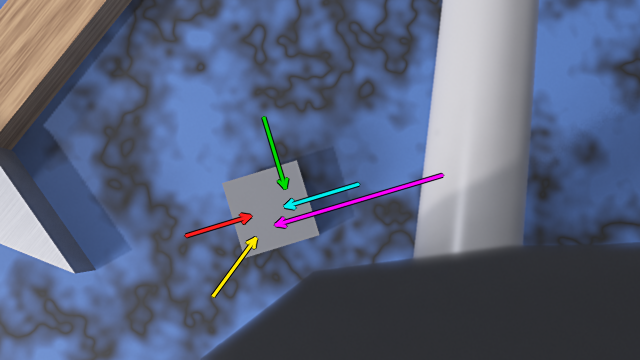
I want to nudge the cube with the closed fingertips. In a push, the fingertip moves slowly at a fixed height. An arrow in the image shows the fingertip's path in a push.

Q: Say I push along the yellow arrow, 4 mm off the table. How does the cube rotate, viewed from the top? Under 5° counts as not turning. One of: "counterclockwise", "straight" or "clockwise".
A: counterclockwise
